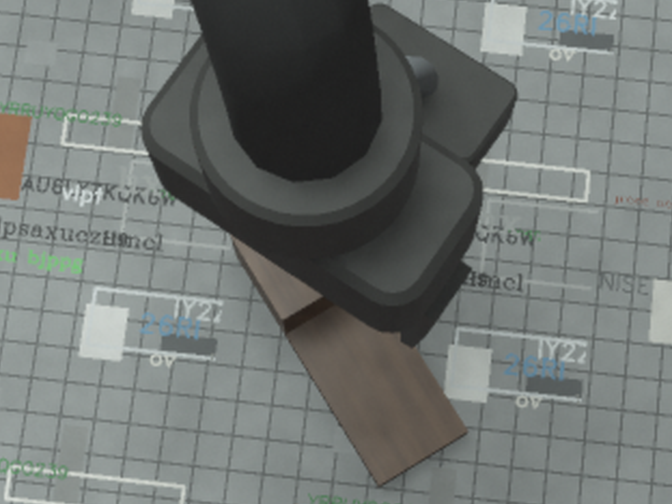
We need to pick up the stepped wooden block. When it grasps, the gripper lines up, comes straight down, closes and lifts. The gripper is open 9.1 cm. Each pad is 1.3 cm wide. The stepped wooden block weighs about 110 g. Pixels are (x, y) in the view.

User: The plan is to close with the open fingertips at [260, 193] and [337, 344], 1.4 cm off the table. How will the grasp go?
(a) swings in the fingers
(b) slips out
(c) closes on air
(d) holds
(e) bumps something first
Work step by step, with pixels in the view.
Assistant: Way in: clear.
The fingers overlap it by 3.2 cm from their tips.
Width at the pads: 5.3 cm
Once gripped, the pads press on it about 5° from head-on.
Weight: about 110 g
Center of mass: [325, 297], 2.1 cm horizontally from the middle of where it's gripped
The pads can hold that.
Answer: d
